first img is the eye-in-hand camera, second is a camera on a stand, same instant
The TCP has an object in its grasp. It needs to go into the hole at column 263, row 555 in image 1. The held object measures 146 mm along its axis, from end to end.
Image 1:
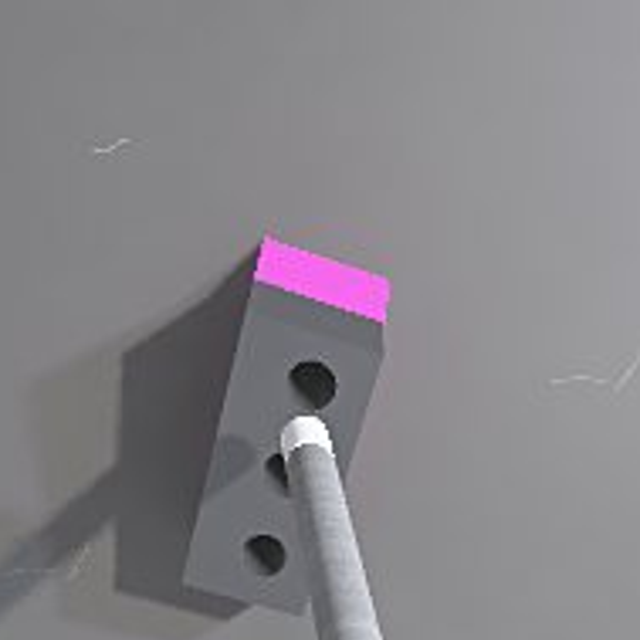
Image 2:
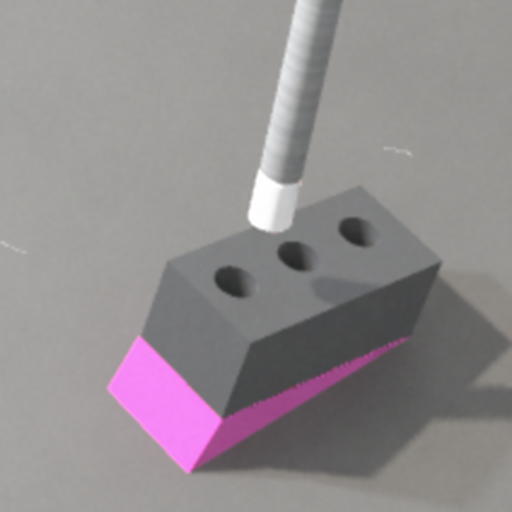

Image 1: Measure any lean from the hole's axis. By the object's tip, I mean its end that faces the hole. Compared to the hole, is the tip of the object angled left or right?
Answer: Left.
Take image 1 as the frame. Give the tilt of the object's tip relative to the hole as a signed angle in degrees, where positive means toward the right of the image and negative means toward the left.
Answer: -8°
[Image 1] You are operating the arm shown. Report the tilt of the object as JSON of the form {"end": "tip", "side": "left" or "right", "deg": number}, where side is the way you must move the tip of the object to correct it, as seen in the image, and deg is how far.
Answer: {"end": "tip", "side": "right", "deg": 8}
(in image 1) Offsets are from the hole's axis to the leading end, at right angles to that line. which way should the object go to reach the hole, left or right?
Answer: left
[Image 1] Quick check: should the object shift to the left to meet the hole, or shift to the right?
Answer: It should shift to the left.
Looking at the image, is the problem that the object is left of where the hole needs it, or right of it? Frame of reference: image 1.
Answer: It's right of it.
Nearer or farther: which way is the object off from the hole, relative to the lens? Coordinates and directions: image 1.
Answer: Nearer
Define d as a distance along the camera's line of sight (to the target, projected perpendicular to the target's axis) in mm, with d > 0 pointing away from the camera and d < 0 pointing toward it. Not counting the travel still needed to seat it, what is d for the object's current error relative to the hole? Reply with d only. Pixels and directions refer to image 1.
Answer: -37
